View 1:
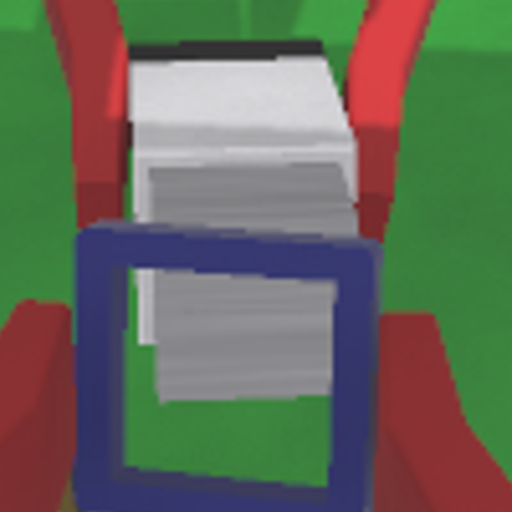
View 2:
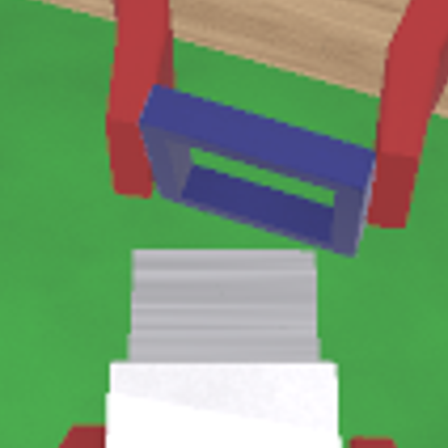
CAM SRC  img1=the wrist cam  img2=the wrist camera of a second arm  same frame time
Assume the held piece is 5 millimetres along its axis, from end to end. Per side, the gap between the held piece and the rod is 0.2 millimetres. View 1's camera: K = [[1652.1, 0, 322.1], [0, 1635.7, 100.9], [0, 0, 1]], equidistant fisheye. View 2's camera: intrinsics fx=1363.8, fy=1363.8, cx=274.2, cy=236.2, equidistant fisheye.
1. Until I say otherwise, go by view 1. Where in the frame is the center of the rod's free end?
x=255, y=313
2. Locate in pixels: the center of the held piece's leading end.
x=232, y=372
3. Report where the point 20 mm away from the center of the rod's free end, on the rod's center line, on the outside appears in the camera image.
x=271, y=406
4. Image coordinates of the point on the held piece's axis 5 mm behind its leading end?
x=219, y=384
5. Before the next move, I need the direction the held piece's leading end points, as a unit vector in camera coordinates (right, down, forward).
[0.21, -0.08, 0.97]
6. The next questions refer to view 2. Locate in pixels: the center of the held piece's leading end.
x=252, y=194
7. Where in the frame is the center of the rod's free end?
x=225, y=295
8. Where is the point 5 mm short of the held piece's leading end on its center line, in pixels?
x=264, y=161
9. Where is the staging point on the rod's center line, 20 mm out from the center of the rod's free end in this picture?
x=226, y=170
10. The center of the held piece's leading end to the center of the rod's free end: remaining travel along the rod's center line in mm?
15.1 mm
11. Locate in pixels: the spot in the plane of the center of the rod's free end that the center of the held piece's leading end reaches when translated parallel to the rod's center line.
x=252, y=291
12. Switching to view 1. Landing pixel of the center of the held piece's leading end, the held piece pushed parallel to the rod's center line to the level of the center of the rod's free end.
x=223, y=304
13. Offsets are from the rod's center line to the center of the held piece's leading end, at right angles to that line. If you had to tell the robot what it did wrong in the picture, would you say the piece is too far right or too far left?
I'd say it's too far left.
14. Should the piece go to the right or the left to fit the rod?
It should go to the right.
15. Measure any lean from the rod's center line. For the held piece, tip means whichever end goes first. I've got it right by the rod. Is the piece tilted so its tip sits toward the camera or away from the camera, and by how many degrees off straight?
Tip away from the camera, 18°
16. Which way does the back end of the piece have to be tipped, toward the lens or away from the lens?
Away from the lens
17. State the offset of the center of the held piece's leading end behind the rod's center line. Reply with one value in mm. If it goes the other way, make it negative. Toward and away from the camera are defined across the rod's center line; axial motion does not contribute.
-1.7
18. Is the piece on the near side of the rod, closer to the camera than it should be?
Yes
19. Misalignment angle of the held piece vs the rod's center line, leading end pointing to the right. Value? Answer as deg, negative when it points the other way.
17
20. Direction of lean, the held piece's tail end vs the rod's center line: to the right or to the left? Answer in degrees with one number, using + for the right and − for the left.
-17
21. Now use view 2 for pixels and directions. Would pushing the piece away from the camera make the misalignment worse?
No
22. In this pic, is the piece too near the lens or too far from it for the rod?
Too near
